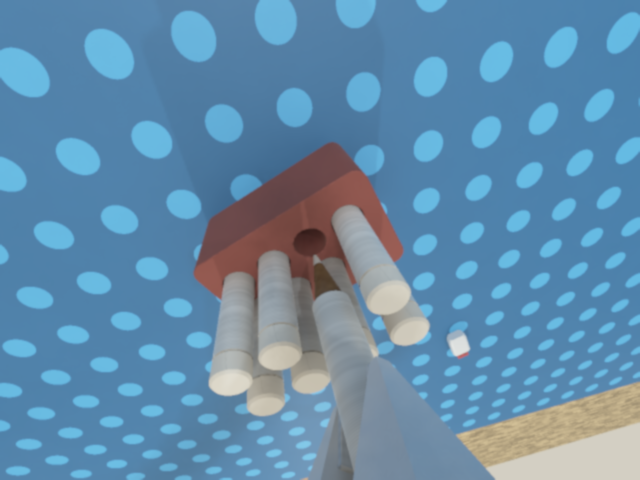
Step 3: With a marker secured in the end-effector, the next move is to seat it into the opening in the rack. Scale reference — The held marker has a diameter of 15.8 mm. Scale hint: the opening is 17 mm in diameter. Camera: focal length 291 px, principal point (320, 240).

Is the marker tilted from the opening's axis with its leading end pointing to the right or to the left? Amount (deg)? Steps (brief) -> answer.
Leading end at (315, 256)
50 mm back along its center line: (342, 337)
If it were straight, that would be at (337, 336)
The difference has a component of 4.5 px to the right
At about 2.78 px/mm, that's 4.5 / 2.78 = 1.6 mm
Its back end leans asin(1.6 / 50) = 2° that way, so its leading end points to the left
Answer: left, 2 degrees
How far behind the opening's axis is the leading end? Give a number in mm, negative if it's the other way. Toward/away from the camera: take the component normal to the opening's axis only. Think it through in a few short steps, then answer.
Leading end at (315, 256), opening at (310, 243)
Gap along the axis ≈ 6.6 mm
Pushed straight in, it lands at (313, 248)
Its miss has a component of 6.0 px away from the viewer
Scale that way ≈ 1.59 px/mm
Offset = 6.0 / 1.59 = 3.8 mm
Answer: 3.8
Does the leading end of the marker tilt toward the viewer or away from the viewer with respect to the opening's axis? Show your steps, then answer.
If it were straight, the marker would be seen about 37° from end-on
It's seen about 38° from end-on
Its back end leans 38 - 37 = 1° away from the viewer, so its leading end points toward the viewer
Answer: toward
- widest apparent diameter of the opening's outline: 33 px
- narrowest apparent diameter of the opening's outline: 27 px
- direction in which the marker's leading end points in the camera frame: [-0.21, -0.55, 0.81]
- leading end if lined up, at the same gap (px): (312, 250)
